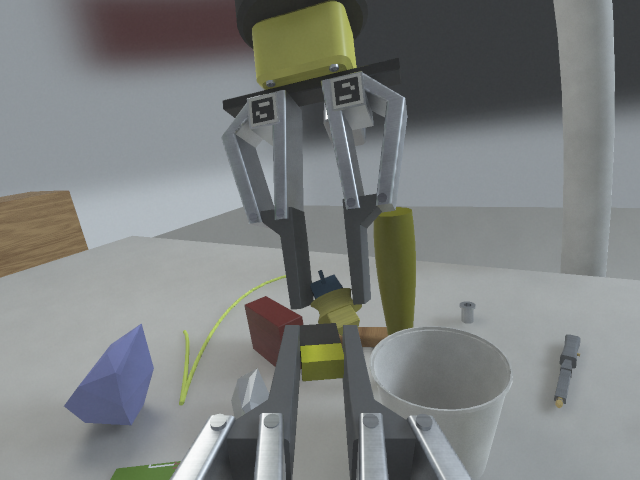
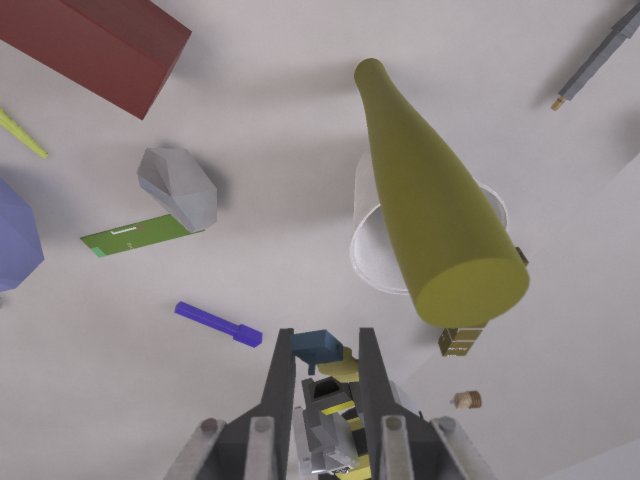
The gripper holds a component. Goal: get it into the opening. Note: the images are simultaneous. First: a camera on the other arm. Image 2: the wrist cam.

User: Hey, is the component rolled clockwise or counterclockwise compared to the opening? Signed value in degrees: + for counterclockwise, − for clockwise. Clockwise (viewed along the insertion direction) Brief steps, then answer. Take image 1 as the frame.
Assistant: Across its tip, its midline runs from (336, 333) to (360, 324)
Matched to the opening, that would run from (336, 330) to (360, 327)
So it's rolled about 16° clockwise
So: -16

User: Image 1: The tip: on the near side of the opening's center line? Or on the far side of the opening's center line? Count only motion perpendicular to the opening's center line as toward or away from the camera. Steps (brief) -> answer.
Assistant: Image 1: tip at (348, 329), opening at (317, 332)
Image 2: tip at (353, 376), opening at (325, 388)
Let g be the gap along the axis, d the offset away from image 1's camera, and s the offset to the right in image 1
s ≈ 14.2 mm
In image 1 it looks -0.9 mm out along the axis: 0.61 g - 0.79 d + 0.05 s = -0.9
In image 2 it looks -6.3 mm out along the axis: 0.4 g + 0.65 d - 0.65 s = -6.3
Solving: g = 1.8 mm, d = 3.4 mm
So: Far side

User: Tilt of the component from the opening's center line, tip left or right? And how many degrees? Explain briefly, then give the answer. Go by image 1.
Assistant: Tip at (348, 329)
30 mm back along its center line: (330, 297)
If it were straight, that would be at (338, 294)
The difference has a component of 8.2 px left
At about 1.89 px/mm, that's 8.2 / 1.89 = 4.3 mm
Its back end leans asin(4.3 / 30) = 8° that way, so its tip points right
So: 8° right
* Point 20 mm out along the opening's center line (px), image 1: (313, 307)
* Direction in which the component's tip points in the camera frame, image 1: [0.25, 0.35, -0.90]
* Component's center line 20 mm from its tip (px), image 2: (335, 362)
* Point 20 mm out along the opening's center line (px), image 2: (311, 375)
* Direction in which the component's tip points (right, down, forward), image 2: [0.44, 0.55, 0.71]
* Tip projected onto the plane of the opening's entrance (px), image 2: (354, 377)
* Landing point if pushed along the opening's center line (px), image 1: (349, 331)
